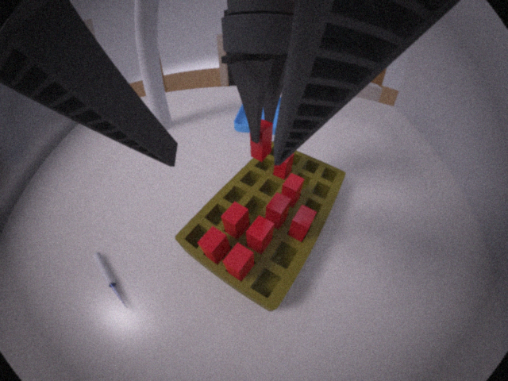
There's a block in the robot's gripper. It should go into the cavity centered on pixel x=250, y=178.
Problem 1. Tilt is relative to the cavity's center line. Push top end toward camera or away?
away
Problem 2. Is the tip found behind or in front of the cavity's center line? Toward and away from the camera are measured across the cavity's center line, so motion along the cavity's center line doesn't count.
Behind
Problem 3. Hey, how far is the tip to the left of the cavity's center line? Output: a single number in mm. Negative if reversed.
-13.4
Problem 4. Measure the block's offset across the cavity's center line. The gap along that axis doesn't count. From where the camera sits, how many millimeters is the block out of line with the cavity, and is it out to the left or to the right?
13.4 mm, to the right
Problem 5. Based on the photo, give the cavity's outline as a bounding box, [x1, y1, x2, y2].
[239, 169, 262, 187]
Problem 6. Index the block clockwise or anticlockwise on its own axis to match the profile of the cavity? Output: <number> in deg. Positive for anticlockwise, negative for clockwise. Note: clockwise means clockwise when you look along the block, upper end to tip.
1
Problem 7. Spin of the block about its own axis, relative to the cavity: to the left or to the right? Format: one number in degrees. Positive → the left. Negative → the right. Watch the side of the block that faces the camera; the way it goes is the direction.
1
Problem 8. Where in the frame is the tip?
(261, 154)
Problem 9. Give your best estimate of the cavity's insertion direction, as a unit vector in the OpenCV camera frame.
[0.01, 0.64, 0.77]
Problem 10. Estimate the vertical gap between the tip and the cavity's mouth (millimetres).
27.7 mm
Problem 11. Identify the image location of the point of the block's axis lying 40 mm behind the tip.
(261, 129)
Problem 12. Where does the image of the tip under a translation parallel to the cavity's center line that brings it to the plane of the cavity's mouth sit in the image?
(260, 169)
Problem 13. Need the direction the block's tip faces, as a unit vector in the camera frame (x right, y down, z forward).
[0.02, 0.54, 0.84]
